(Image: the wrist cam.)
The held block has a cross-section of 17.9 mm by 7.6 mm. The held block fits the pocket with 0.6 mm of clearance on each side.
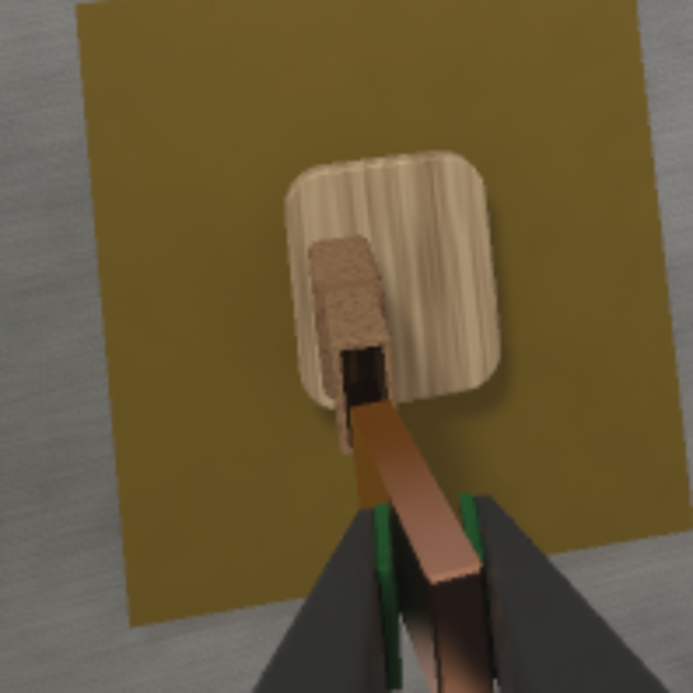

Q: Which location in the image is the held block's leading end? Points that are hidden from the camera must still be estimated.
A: (374, 452)

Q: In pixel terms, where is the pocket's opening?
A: (366, 396)

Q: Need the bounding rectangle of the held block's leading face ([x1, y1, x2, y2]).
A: [352, 402, 395, 503]

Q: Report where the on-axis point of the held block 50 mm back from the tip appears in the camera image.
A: (450, 617)

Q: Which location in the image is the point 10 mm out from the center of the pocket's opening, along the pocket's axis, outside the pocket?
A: (370, 417)

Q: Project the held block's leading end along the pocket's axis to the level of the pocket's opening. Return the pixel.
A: (362, 396)

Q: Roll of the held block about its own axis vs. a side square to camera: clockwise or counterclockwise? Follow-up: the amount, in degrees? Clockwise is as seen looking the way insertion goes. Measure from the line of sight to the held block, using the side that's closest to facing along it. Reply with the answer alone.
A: clockwise, 19 degrees

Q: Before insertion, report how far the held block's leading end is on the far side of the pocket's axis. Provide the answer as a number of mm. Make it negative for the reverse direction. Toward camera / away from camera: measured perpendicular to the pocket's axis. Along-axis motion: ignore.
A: 0

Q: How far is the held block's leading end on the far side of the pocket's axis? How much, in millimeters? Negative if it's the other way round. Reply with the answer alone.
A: 0

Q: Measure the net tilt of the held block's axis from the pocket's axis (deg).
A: 6 degrees
